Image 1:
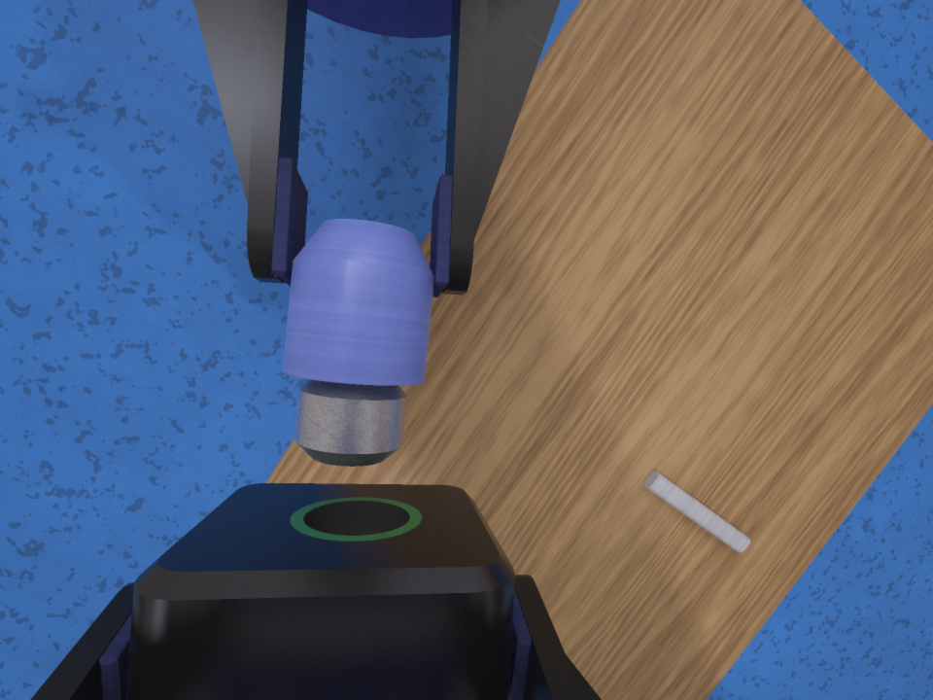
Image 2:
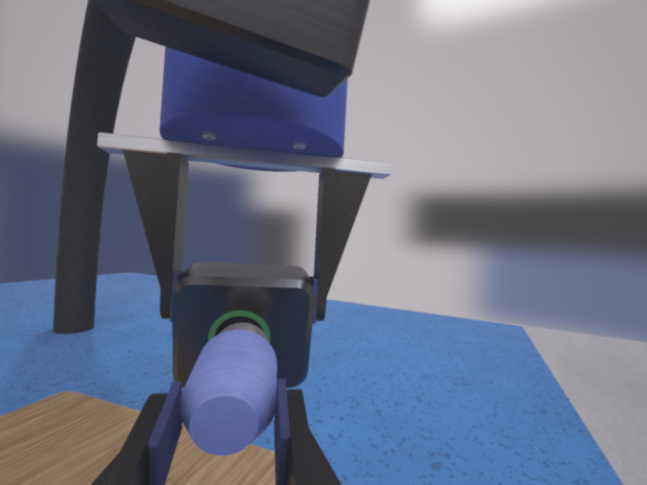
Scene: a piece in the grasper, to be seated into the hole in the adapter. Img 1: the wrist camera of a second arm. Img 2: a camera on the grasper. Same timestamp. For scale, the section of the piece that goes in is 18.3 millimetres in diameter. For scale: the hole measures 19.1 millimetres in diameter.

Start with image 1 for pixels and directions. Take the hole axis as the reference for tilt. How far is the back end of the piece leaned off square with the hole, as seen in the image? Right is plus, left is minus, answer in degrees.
2°

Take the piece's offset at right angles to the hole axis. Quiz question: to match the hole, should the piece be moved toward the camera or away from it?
Away from it

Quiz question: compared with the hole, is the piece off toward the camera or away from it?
Toward it

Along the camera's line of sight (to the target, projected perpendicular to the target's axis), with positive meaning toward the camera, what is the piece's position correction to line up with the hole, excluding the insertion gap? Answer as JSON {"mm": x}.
{"mm": -4.8}

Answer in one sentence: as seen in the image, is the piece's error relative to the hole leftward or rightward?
Its error is leftward.

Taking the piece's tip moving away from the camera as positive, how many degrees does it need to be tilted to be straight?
-3°
